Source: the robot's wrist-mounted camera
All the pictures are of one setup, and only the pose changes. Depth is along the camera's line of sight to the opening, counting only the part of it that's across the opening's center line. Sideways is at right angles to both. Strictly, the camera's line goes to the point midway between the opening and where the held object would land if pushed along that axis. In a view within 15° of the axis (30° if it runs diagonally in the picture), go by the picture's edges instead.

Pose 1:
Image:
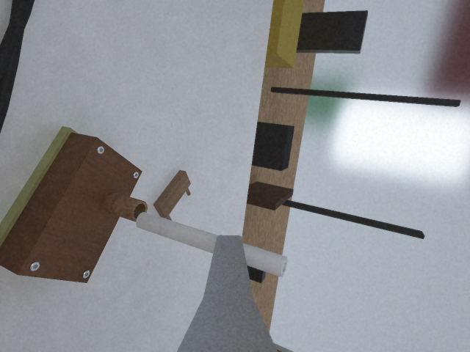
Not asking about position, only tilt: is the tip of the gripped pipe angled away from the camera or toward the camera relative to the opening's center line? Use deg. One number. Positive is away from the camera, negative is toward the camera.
0

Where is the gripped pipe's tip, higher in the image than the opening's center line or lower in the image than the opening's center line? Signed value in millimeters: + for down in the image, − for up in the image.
+4.6
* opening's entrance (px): (139, 211)
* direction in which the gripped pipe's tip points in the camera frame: [-0.90, -0.19, 0.39]

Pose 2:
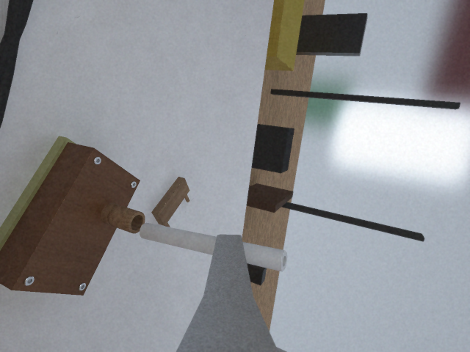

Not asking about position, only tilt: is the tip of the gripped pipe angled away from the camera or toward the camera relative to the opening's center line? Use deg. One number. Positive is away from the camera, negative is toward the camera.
+6

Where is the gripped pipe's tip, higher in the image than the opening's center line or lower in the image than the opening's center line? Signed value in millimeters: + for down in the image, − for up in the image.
+2.9
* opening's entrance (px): (137, 222)
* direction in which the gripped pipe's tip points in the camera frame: [-0.88, -0.07, 0.46]

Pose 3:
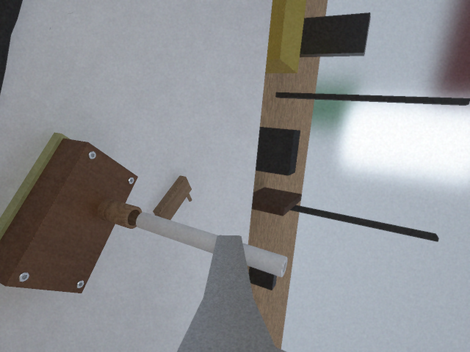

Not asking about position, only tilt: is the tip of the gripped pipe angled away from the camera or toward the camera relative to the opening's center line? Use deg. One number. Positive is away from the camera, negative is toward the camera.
-2

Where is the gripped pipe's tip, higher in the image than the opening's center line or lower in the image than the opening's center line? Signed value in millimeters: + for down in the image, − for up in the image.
0.0
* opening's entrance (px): (134, 217)
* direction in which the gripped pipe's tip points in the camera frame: [-0.90, -0.19, 0.39]

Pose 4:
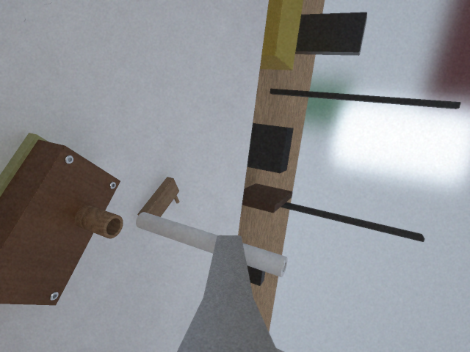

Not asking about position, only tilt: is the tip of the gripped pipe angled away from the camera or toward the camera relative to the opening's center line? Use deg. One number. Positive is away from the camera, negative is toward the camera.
0

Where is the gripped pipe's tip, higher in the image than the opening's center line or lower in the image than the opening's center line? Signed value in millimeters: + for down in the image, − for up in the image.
-8.8
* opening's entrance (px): (113, 226)
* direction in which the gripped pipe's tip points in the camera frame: [-0.90, -0.19, 0.39]

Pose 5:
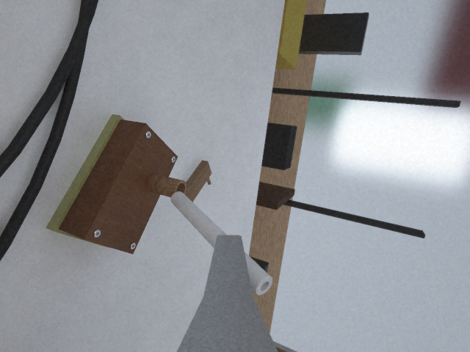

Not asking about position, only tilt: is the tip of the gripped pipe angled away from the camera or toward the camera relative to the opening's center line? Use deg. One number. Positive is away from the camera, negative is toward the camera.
+23

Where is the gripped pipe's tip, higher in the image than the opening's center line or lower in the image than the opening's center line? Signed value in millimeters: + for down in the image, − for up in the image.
+6.0
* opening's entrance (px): (180, 190)
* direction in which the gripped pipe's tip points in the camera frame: [-0.58, -0.39, 0.72]

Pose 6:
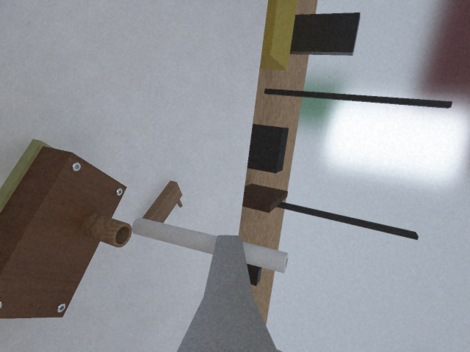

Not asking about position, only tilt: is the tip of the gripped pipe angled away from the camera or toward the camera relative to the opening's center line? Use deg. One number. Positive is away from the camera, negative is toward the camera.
-1

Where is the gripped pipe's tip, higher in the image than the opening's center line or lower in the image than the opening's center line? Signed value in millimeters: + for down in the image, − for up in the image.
-7.6
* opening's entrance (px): (122, 235)
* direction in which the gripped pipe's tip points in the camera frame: [-0.93, -0.14, 0.34]

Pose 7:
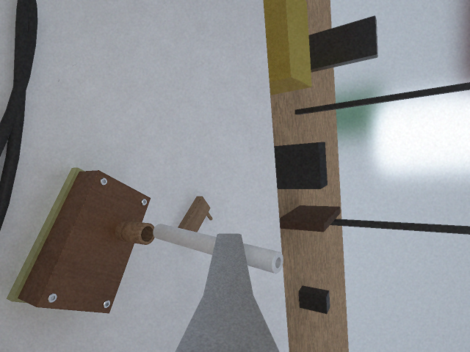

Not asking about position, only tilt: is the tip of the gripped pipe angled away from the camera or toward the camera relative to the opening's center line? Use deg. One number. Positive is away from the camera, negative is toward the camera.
+6

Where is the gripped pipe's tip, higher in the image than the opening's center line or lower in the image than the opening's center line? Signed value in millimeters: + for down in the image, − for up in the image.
-2.6
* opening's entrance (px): (147, 233)
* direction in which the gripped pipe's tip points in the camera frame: [-0.78, -0.04, 0.63]

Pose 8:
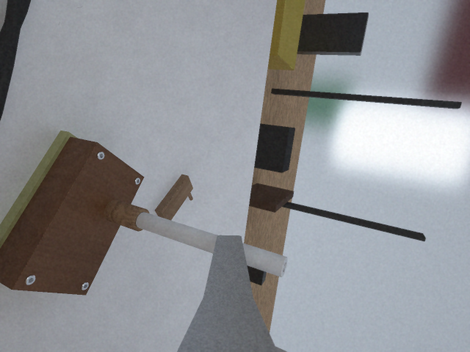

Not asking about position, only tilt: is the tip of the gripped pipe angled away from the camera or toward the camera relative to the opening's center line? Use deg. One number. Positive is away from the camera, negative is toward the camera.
0

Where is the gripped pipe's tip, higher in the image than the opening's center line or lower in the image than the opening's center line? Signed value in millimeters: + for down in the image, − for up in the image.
0.0
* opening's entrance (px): (141, 219)
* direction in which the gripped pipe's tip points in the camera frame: [-0.90, -0.19, 0.39]
